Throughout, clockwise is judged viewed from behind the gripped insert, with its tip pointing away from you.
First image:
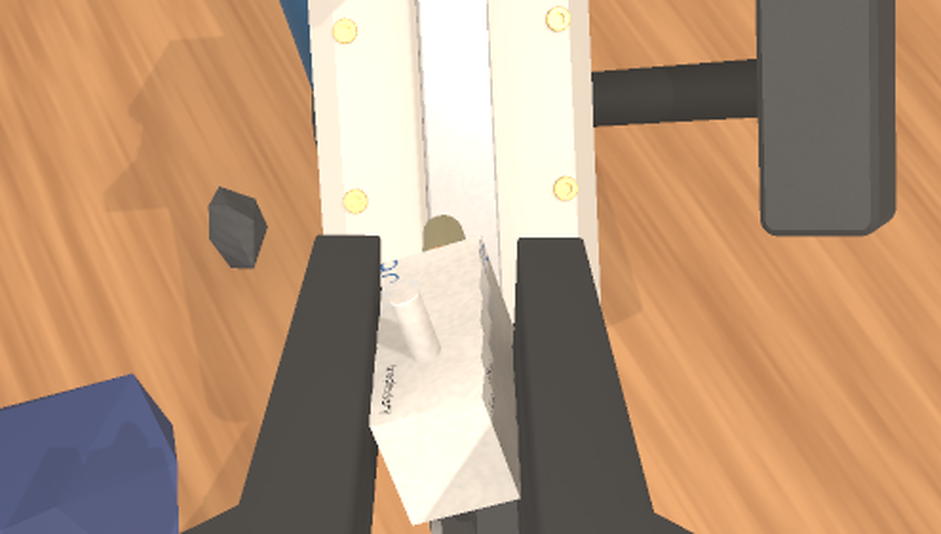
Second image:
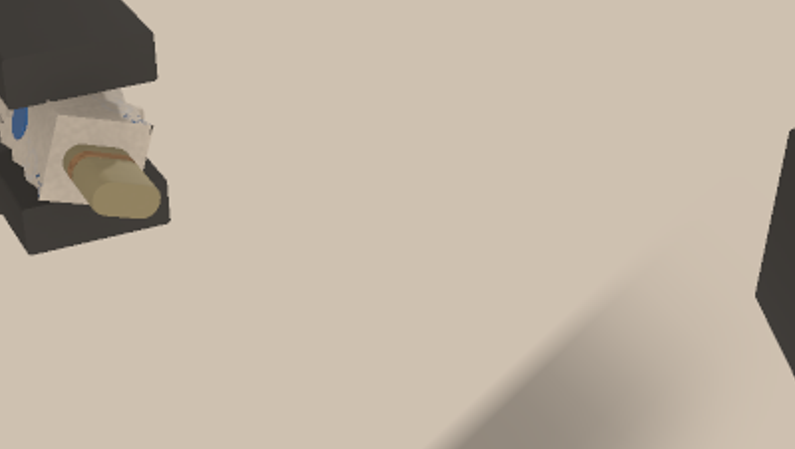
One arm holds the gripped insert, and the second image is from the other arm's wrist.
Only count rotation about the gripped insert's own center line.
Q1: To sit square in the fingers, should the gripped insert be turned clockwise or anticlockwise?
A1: Clockwise

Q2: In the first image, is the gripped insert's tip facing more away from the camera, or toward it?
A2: Away

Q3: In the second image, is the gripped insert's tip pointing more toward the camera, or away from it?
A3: Toward
